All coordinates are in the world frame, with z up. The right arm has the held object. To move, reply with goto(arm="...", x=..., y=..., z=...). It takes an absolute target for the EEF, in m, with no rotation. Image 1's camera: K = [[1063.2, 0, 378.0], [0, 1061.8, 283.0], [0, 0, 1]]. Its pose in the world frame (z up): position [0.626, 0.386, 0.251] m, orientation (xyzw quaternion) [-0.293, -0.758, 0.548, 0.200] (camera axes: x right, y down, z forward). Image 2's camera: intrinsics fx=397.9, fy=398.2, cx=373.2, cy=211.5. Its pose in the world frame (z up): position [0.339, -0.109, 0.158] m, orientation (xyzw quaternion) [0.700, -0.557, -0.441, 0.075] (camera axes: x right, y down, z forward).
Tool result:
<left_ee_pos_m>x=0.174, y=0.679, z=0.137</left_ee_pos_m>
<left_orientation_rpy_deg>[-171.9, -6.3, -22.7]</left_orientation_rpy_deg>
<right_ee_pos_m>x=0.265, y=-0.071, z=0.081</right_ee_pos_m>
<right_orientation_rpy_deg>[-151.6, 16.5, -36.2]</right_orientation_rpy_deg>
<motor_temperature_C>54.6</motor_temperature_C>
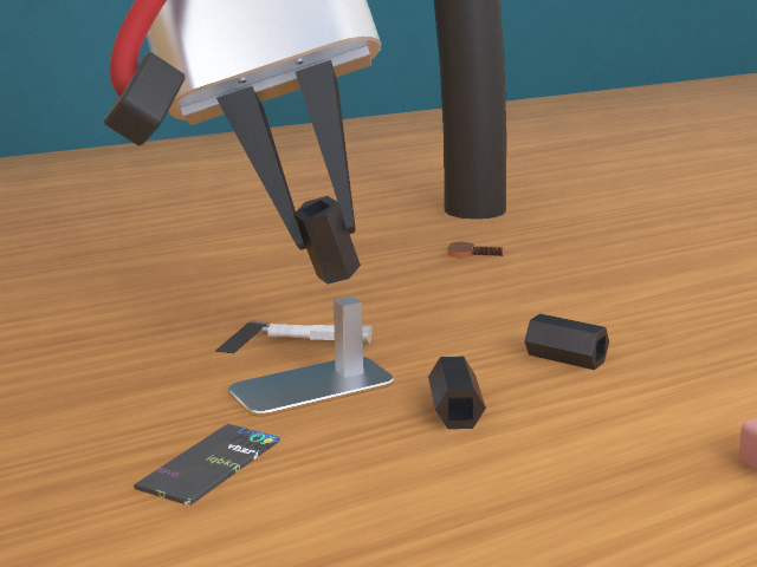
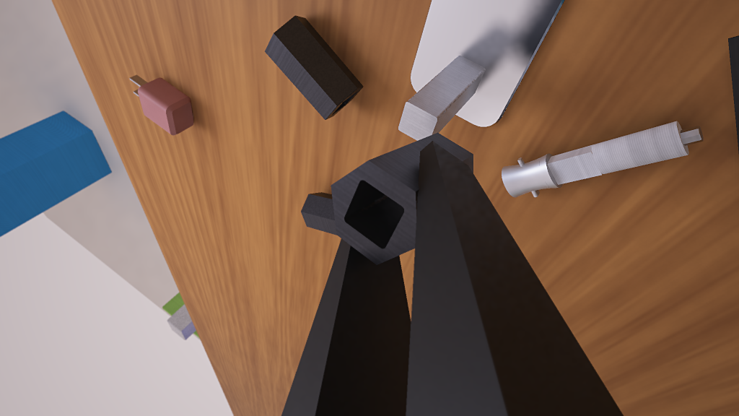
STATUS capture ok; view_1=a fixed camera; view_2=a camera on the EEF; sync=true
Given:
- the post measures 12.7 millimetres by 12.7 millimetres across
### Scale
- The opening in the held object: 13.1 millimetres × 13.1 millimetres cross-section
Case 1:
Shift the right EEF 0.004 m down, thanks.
goto(arm="right", x=0.265, y=-0.071, z=0.077)
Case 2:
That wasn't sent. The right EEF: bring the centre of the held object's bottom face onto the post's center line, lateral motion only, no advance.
goto(arm="right", x=0.272, y=-0.056, z=0.081)
